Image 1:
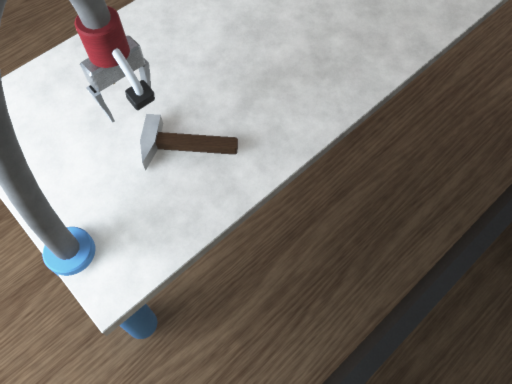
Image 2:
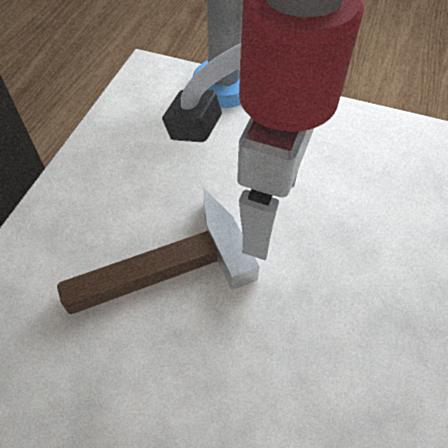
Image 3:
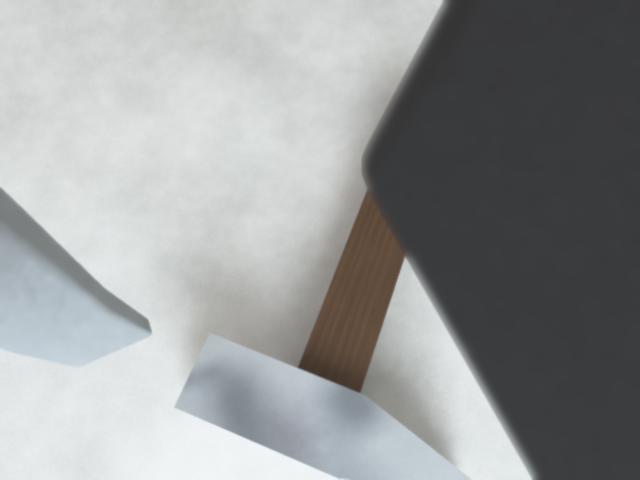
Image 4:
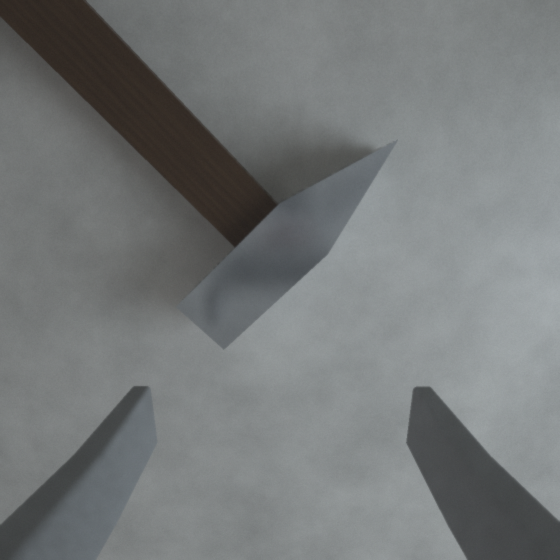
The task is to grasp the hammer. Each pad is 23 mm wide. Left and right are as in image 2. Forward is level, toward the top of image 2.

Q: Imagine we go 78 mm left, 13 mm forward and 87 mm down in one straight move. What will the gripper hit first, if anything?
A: The hammer
